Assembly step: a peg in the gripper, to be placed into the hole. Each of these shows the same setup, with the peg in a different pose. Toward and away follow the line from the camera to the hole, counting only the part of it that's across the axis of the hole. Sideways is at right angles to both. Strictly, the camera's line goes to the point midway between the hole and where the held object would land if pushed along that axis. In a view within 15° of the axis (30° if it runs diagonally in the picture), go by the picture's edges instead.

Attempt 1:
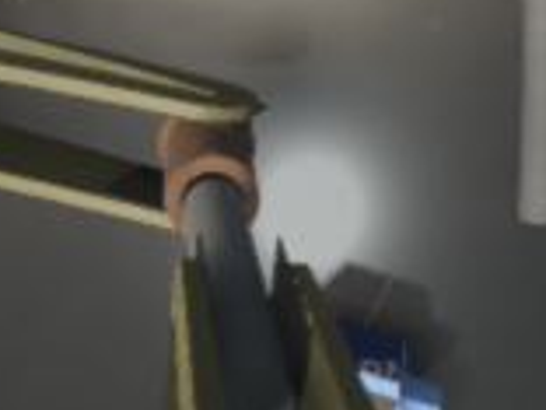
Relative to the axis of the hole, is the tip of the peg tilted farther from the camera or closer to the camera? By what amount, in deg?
2 degrees farther
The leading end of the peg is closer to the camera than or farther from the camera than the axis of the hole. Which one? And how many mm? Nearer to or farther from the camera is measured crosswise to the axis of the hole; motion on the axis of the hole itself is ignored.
0.1 mm closer
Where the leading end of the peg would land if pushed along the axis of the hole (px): [212, 200]
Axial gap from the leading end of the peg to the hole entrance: 3.1 mm

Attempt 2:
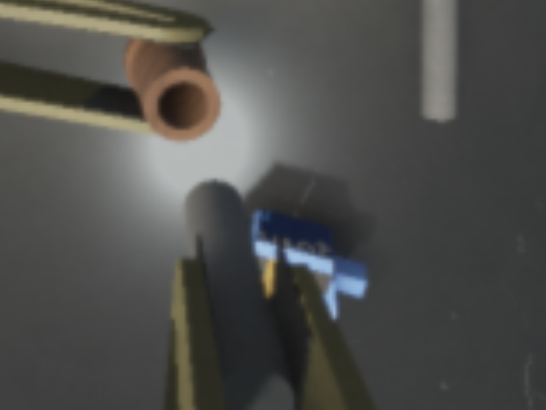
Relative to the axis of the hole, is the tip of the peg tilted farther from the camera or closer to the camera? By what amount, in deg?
7 degrees farther
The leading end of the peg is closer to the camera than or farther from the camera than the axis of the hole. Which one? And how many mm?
0.4 mm farther
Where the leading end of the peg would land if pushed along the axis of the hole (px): [176, 110]
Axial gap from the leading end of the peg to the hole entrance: 48.2 mm
